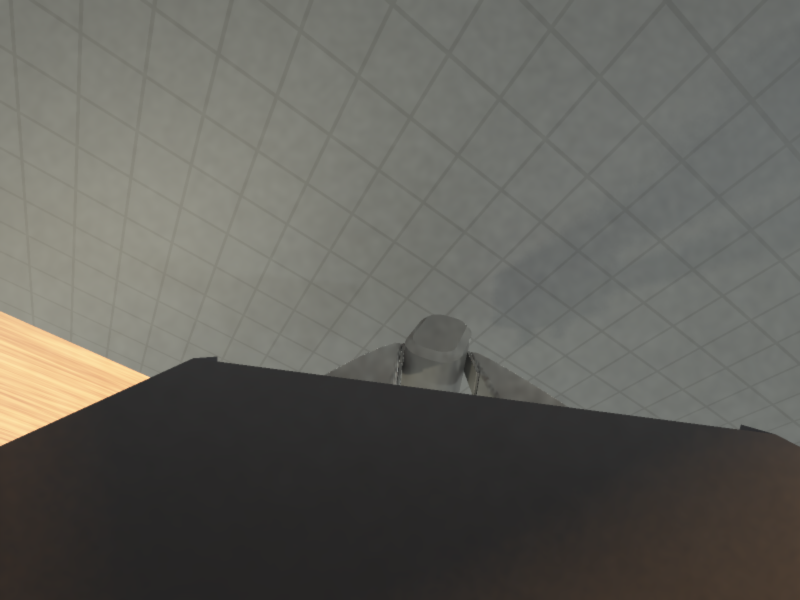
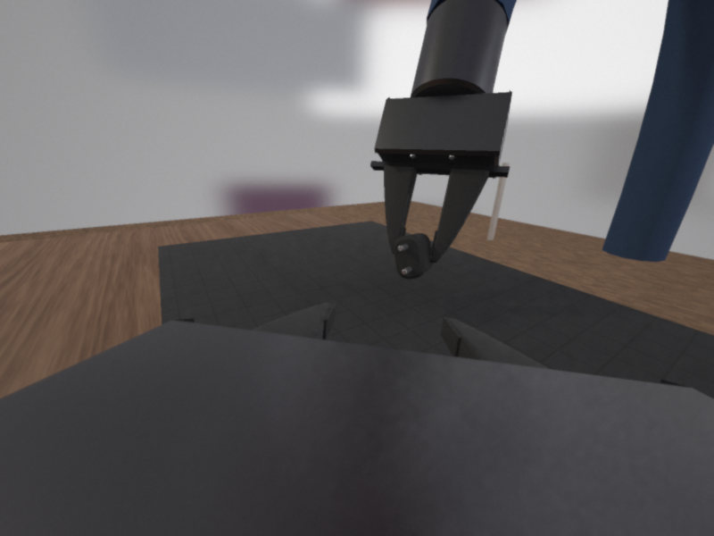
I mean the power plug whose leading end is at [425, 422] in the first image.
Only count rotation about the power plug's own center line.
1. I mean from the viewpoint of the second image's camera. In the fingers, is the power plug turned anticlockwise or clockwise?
anticlockwise
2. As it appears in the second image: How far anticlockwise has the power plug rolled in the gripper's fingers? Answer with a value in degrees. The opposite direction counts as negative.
18
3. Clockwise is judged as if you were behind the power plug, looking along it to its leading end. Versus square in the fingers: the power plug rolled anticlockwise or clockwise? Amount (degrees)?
clockwise, 18°
